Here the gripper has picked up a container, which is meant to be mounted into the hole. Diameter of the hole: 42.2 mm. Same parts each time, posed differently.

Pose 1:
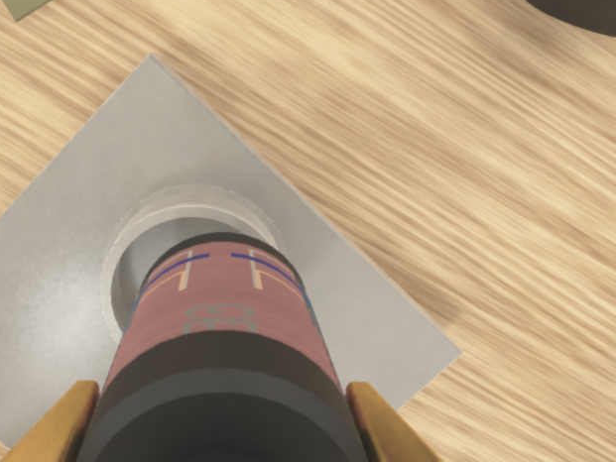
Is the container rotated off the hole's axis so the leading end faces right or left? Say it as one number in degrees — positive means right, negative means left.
0

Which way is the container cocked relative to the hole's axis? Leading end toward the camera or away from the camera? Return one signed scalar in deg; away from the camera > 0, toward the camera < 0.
1

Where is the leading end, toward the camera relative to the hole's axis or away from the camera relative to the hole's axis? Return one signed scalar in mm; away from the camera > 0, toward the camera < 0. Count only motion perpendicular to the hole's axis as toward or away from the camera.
-2
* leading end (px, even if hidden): [222, 311]
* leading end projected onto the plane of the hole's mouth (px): [222, 292]
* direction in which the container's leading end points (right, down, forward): [0.01, -0.18, 0.98]
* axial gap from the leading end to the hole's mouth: 11 mm

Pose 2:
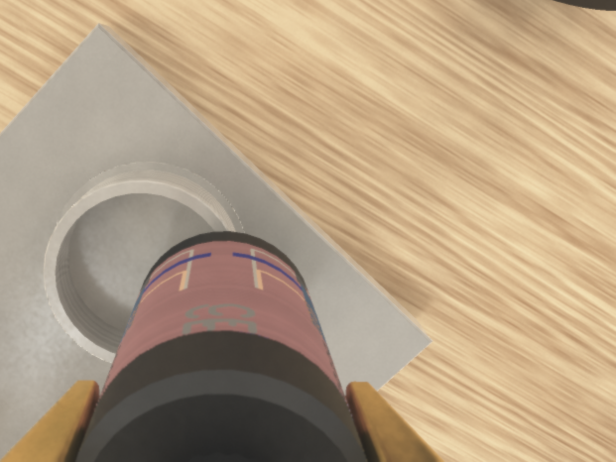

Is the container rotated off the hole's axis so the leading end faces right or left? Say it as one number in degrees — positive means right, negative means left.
0

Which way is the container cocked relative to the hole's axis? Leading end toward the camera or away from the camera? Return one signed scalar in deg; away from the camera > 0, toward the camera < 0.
0

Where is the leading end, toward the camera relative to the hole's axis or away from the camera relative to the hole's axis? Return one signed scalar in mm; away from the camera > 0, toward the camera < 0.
3
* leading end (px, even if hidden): [224, 310]
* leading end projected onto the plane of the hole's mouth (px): [224, 302]
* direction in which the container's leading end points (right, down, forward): [0.02, -0.18, 0.98]
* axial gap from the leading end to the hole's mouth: 5 mm

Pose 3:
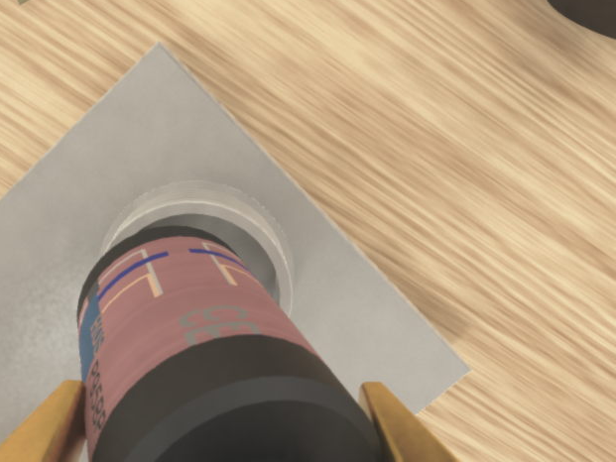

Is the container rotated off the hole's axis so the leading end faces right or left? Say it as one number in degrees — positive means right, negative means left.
-17

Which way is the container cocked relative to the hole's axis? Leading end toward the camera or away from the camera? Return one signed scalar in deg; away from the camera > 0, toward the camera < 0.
0
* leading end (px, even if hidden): [165, 304]
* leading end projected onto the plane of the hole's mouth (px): [168, 295]
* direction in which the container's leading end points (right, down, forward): [-0.28, -0.23, 0.93]
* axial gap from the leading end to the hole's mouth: 5 mm

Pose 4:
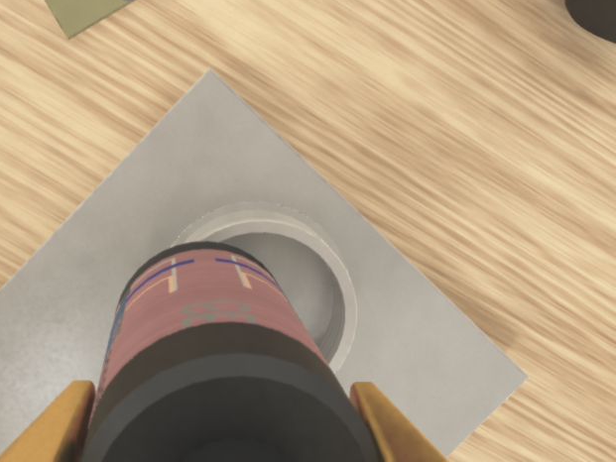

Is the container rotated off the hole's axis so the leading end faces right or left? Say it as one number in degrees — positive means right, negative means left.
-3

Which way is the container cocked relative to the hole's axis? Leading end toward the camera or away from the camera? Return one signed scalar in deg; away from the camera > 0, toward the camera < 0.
-1

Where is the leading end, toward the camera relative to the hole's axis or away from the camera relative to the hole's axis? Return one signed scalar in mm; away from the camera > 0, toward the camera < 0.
-2
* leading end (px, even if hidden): [201, 322]
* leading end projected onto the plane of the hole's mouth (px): [201, 317]
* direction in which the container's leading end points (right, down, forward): [-0.10, -0.11, 0.99]
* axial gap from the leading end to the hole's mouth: 3 mm

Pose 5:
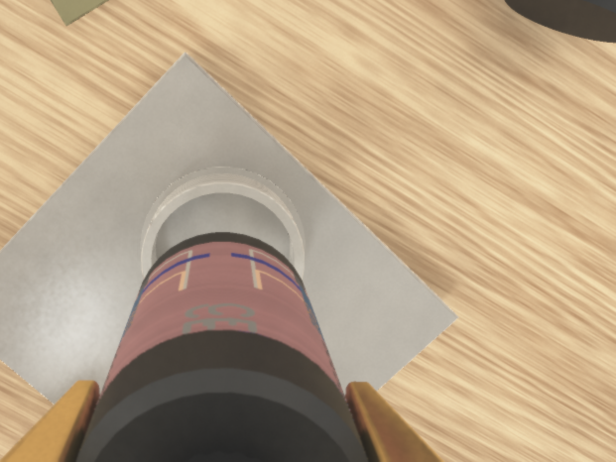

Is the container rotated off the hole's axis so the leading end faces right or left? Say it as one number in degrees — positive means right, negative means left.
0

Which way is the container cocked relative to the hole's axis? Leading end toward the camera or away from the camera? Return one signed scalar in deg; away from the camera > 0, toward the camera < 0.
0

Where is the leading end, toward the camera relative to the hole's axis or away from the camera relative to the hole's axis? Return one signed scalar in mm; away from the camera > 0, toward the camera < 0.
0
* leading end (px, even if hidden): [222, 311]
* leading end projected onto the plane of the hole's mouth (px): [222, 262]
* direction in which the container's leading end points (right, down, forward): [0.01, -0.18, 0.98]
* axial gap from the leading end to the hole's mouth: 33 mm

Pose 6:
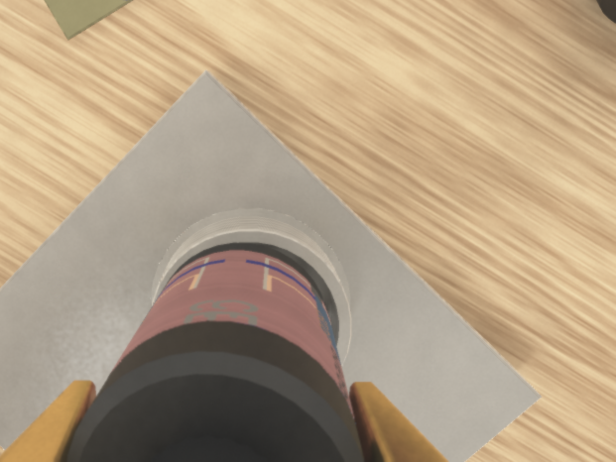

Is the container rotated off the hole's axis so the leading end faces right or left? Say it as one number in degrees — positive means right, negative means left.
3

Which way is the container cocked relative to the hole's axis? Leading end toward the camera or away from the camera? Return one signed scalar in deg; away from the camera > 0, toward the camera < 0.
2

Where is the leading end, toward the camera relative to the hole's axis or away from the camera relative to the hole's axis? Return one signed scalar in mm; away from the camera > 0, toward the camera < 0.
-1
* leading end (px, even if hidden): [242, 324]
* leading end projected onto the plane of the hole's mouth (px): [242, 321]
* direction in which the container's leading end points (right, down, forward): [0.10, -0.10, 0.99]
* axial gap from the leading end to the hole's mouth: 1 mm

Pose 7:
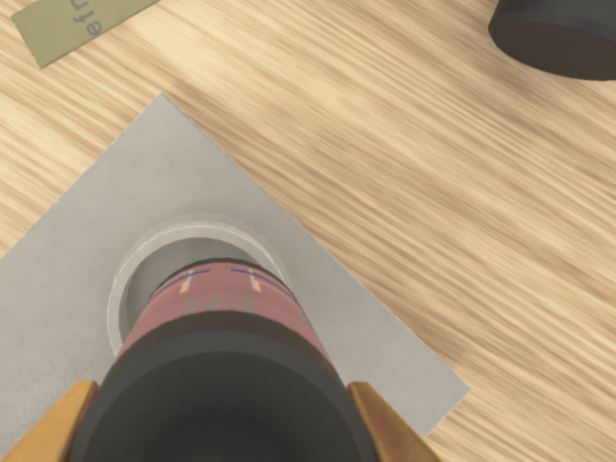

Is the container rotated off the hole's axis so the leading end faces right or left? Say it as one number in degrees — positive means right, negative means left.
0

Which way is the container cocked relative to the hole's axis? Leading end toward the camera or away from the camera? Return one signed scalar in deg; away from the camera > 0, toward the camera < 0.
0

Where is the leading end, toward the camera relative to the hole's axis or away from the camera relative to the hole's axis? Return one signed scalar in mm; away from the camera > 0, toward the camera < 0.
1
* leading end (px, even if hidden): [222, 341]
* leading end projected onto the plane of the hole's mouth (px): [222, 325]
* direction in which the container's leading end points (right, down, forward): [0.01, 0.00, 1.00]
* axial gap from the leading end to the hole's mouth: 13 mm

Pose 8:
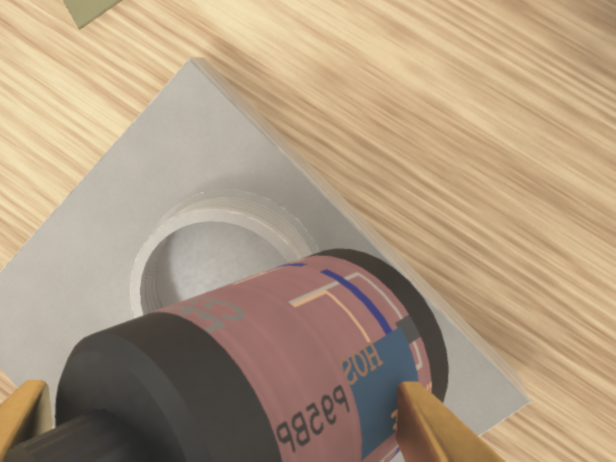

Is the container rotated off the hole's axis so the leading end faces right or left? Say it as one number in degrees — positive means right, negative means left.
30

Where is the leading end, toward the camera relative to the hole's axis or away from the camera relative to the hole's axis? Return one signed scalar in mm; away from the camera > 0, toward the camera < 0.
-10
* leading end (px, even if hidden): [360, 339]
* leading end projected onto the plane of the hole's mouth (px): [360, 314]
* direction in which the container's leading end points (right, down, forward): [0.72, -0.11, 0.69]
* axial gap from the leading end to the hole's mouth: 12 mm
